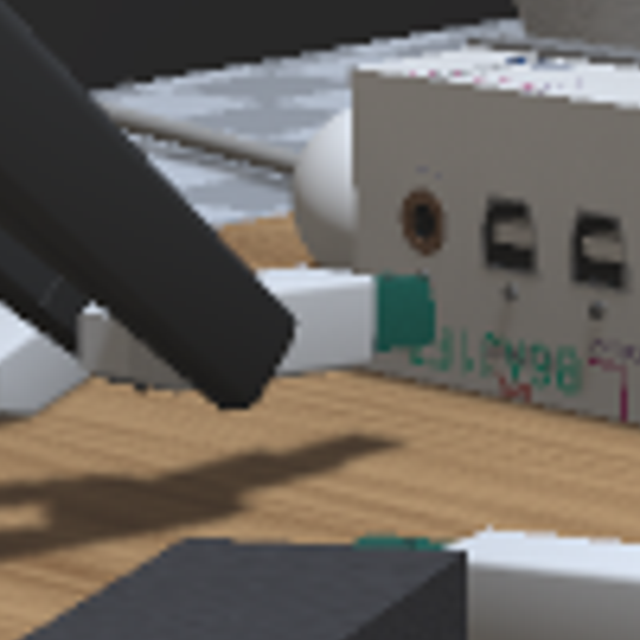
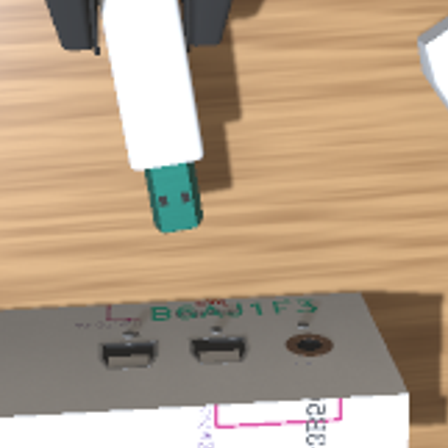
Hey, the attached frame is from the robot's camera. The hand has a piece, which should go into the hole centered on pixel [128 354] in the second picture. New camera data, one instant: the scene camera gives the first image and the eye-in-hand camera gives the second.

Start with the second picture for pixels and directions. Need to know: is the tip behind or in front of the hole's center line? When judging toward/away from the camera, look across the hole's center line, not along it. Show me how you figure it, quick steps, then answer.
The second picture: tip at (179, 221), hole at (128, 354)
The first picture: tip at (408, 308), hole at (598, 250)
Let g be the gap along the axis, d the offset away from the second picture's camera, and s the offset to the right in the second picture
s ≈ 8.9 mm
In the second picture it looks 20.3 mm out along the axis: 0.89 g + 0.46 d - 0.01 s = 20.3
In the first picture it looks 2.1 mm across the axis (down is positive): 0.97 d - 0.25 s = 2.1
Solving: g = 20.6 mm, d = 4.5 mm
Answer: Behind
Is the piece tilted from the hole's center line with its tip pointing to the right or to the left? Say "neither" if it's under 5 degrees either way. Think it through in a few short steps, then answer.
Tip at (179, 221)
30 mm back along its center line: (147, 46)
If it were straight, that would be at (173, 39)
The difference has a component of 26.3 px to the left
At about 6.52 px/mm, that's 26.3 / 6.52 = 4.0 mm
Its rear end leans asin(4.0 / 30) = 8° that way, so its tip points to the right
Answer: Right
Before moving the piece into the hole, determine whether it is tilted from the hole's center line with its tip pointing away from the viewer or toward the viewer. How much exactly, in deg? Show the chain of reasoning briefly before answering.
If it were straight, the piece would be seen about 69° from end-on
It's seen about 64° from end-on
Its rear end leans 69 - 64 = 5° toward the viewer, so its tip points away from the viewer
Answer: 5 degrees away
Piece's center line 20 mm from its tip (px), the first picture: (288, 322)
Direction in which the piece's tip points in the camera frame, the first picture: [0.66, -0.09, 0.74]
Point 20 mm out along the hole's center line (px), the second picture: (123, 238)
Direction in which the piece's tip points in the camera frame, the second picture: [0.15, 0.94, 0.31]
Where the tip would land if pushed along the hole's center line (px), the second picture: (182, 339)
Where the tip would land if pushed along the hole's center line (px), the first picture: (545, 280)
